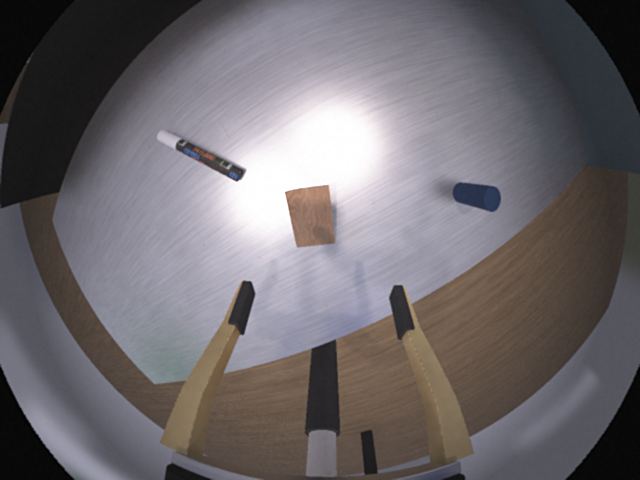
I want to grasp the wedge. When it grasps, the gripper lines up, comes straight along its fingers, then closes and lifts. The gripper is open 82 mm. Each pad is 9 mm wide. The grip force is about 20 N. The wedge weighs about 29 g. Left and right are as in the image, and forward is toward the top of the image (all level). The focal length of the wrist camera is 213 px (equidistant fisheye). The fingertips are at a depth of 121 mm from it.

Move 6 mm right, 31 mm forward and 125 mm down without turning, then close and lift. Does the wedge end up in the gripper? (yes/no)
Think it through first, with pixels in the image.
Open fingertips: [292, 206] and [366, 208]
Their height above the table: 8 mm
Way in: a finger hits the wedge at [287, 206].
Answer: no
